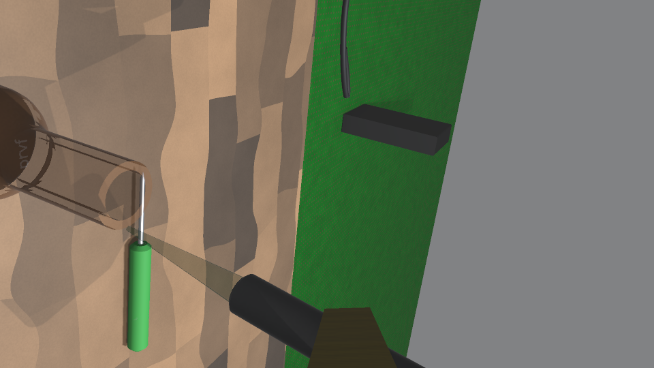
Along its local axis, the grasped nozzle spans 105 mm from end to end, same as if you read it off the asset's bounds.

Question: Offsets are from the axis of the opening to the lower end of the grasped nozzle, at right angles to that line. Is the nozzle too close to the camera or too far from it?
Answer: Too close
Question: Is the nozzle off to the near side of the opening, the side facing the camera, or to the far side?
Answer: near
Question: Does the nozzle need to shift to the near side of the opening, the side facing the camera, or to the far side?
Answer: far
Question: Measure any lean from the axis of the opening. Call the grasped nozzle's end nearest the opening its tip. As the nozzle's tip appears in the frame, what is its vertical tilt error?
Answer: Tip tilted up
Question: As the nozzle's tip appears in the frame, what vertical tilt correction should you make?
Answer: Tip tilted down
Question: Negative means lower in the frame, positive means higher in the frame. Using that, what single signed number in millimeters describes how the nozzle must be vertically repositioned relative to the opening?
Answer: +7 mm
